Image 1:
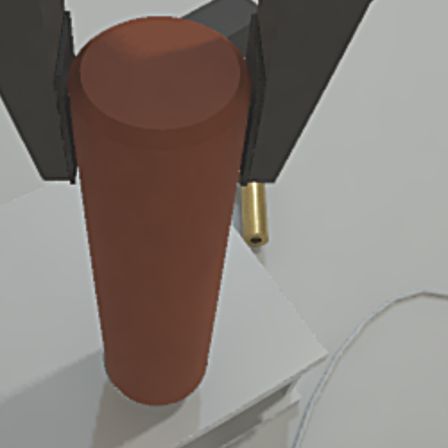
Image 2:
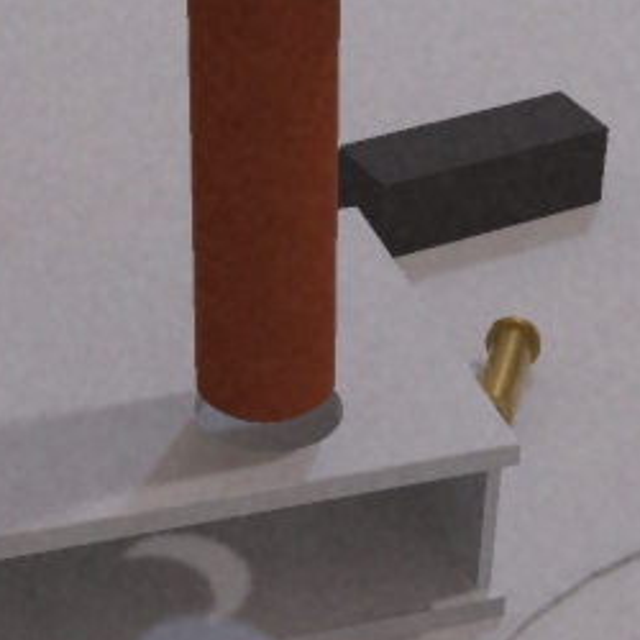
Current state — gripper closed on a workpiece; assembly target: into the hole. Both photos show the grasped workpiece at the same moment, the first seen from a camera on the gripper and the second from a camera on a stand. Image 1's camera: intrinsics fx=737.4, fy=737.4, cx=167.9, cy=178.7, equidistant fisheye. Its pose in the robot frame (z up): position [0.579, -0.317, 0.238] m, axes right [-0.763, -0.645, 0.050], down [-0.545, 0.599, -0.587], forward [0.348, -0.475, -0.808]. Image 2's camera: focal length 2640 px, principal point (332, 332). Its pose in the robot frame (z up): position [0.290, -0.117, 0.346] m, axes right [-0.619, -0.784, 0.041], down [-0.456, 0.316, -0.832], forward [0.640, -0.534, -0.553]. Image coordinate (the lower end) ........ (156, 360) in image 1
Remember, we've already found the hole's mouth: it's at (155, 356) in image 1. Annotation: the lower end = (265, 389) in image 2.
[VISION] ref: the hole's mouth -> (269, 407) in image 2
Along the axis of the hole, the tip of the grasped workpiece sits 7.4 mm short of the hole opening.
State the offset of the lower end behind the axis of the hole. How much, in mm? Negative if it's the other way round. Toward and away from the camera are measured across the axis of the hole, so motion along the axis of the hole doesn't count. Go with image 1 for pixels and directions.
-4
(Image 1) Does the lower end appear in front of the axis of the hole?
Yes
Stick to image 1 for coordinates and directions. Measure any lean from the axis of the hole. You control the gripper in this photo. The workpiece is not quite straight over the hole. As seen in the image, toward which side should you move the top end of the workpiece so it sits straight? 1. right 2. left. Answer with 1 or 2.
1
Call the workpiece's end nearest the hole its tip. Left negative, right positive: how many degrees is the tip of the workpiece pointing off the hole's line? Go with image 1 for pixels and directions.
2°
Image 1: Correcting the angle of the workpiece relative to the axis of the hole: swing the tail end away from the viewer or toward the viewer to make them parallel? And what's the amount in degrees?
0°
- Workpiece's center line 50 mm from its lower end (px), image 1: (157, 272)
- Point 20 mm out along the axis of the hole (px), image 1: (158, 327)
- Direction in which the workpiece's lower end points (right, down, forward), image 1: [-0.02, 0.59, 0.81]
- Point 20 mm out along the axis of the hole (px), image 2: (271, 323)
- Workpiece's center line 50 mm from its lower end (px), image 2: (264, 165)
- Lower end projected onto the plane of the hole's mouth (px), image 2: (264, 419)
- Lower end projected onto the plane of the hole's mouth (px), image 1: (155, 370)
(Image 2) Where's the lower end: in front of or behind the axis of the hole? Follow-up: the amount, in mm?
In front, 4 mm
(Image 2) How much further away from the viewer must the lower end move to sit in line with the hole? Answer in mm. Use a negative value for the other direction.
4
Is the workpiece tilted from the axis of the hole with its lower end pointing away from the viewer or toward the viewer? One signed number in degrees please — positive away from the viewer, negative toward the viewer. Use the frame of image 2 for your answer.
-1
